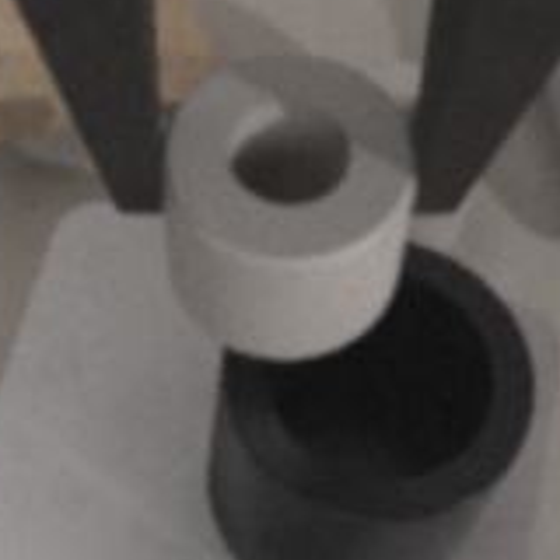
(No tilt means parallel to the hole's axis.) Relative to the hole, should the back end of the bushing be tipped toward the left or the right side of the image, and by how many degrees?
Toward the right side, 3.3 degrees
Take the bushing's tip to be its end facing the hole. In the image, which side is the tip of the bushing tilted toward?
Right
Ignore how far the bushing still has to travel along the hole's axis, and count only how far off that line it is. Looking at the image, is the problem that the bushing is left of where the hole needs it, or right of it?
It's left of it.
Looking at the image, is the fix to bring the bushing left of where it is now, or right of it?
The fix is to bring it right.
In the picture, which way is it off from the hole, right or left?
left
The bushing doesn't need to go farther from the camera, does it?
No, it doesn't.
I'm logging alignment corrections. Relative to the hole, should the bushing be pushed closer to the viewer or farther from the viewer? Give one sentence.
It should be pushed closer to the viewer.
